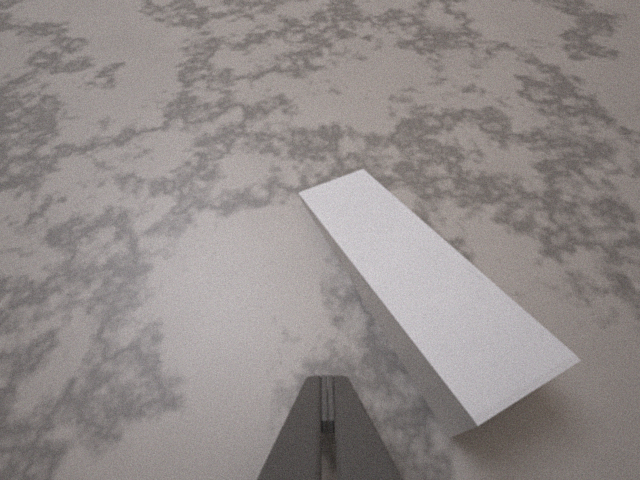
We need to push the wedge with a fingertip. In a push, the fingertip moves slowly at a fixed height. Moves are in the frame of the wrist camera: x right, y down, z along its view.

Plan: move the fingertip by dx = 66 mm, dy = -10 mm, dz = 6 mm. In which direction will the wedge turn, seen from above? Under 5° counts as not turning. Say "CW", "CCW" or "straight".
CCW
